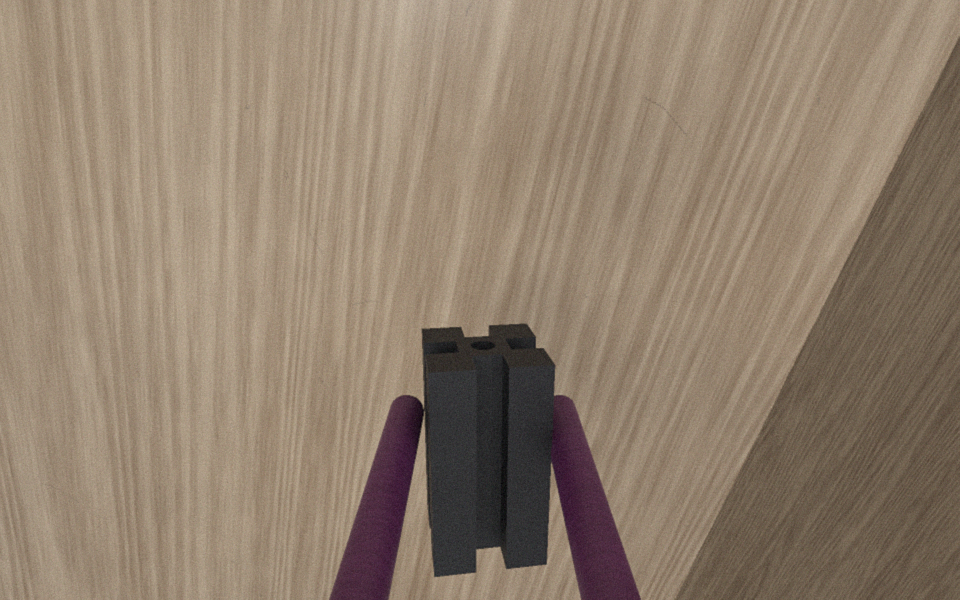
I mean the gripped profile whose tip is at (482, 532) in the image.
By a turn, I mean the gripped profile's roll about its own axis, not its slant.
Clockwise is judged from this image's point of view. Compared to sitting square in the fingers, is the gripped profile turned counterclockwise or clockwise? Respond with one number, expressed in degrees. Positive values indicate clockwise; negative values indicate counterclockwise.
-9

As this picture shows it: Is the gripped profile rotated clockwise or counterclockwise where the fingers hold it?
Counterclockwise
